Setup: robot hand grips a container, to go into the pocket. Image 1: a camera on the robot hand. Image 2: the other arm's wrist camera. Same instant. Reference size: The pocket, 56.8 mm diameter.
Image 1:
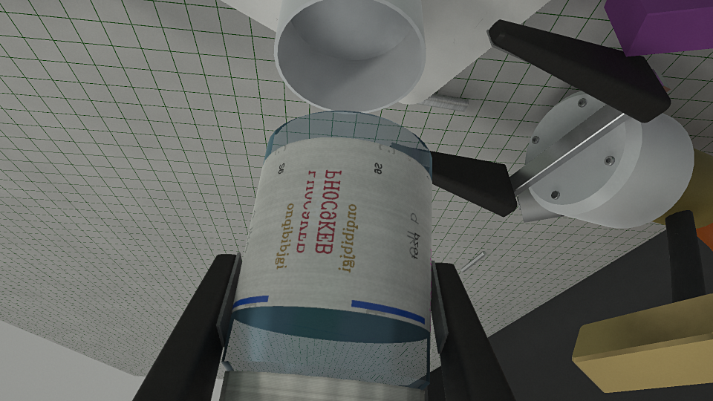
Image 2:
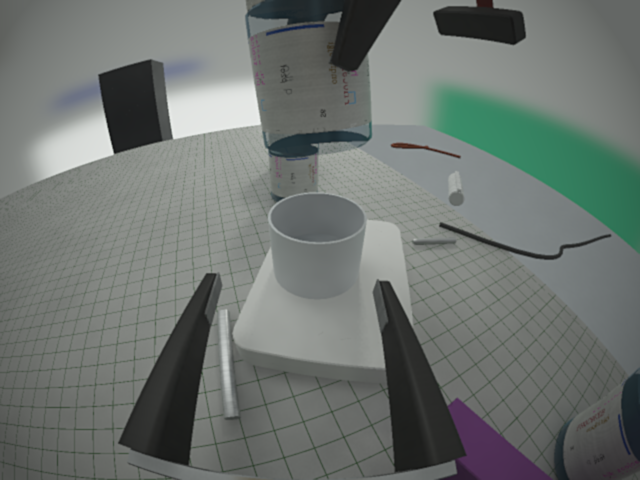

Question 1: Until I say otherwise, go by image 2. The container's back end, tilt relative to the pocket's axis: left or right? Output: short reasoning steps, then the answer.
Leading end at x=318, y=140
50 mm back along its center line: x=308, y=45
If it were straight, that would be at x=319, y=45
The difference has a component of 11.3 px left
At about 2.12 px/mm, that's 11.3 / 2.12 = 5.3 mm
Its back end leans asin(5.3 / 50) = 6° that way, so its leading end points right
=> Left
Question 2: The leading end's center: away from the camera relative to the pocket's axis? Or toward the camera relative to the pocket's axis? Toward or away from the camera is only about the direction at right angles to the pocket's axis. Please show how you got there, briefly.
Image 2: leading end at x=318, y=140, pocket at x=317, y=214
Image 1: leading end at x=349, y=157, pocket at x=350, y=62
Let g be the gap along the axis, d the offset away from image 2's camera, and s the offset to the right in image 2
s ≈ -0.3 mm
In image 2 it looks 38.4 mm out along the axis: 0.86 g + 0.51 d = 38.4
In image 1 it looks 1.3 mm across the axis (right is positive): -0.9 d + 0.44 s = 1.3
Solving: g = 45.6 mm, d = -1.6 mm
=> Toward
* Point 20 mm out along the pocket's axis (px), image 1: x=348, y=100
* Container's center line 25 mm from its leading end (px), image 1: x=342, y=225
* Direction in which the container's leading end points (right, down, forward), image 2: [0.10, 0.81, 0.57]
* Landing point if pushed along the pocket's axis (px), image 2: x=317, y=215
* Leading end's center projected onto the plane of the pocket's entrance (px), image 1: x=353, y=64
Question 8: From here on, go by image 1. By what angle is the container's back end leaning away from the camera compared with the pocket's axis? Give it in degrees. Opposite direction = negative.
+5
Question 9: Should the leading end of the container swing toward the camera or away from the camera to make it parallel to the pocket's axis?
Away
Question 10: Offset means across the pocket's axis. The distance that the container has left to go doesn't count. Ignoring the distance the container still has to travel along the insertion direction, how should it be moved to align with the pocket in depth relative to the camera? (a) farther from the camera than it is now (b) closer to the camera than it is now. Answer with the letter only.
b
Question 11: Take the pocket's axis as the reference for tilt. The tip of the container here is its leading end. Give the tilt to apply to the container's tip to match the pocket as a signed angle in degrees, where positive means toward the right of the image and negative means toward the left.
-4°
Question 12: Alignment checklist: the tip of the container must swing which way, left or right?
left
